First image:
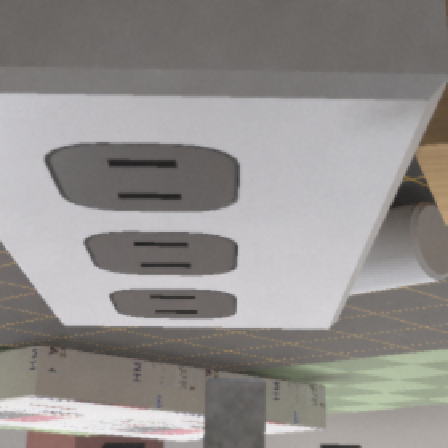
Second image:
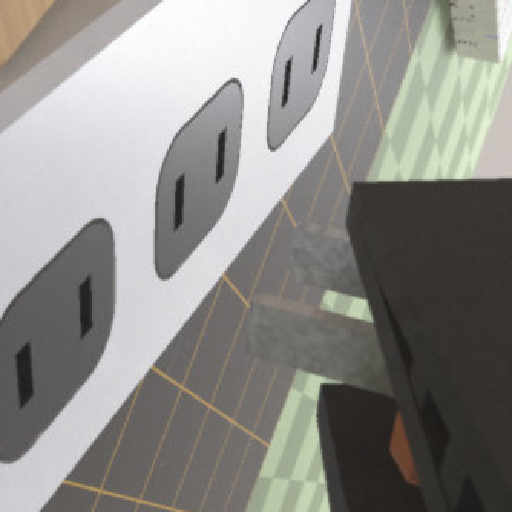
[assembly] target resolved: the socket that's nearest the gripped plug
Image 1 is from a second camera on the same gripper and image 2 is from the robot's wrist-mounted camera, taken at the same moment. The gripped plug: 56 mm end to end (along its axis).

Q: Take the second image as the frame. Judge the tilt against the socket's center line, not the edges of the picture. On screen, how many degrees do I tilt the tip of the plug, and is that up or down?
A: 1.8°, up
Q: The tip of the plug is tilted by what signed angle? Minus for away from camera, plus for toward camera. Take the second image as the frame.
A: +2.7°
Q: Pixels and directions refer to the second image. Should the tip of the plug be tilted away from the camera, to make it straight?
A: Yes
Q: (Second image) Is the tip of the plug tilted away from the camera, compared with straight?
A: No
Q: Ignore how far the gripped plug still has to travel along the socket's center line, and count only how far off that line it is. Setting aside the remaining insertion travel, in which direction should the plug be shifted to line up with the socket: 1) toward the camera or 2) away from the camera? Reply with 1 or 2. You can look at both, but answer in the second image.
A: 2
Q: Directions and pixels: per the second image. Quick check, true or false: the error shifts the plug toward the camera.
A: True
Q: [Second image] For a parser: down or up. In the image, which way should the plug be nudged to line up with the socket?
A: down
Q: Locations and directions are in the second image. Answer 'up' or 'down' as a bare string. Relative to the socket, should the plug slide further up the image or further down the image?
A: down
